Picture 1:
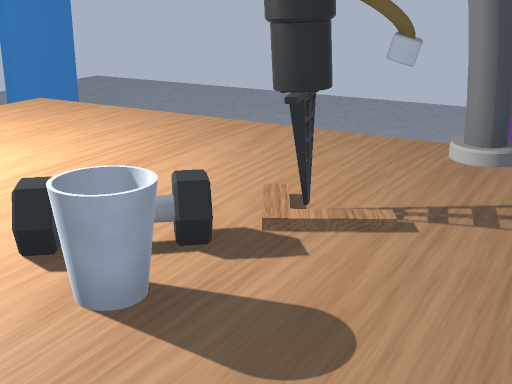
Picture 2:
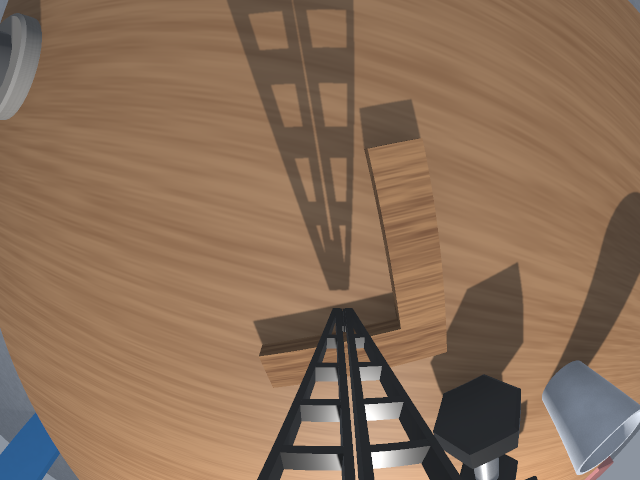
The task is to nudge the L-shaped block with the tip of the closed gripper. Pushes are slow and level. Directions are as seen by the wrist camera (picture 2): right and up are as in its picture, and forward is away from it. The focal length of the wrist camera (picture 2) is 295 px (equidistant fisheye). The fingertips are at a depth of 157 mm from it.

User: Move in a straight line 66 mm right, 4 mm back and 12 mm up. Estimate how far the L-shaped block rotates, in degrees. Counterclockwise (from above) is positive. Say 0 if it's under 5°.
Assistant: 0

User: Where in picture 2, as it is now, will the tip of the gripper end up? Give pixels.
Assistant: [459, 288]

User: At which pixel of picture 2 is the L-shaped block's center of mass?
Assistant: [379, 303]

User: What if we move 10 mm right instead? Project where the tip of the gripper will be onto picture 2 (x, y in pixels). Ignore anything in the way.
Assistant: [360, 311]

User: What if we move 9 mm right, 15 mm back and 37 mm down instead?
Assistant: [359, 384]
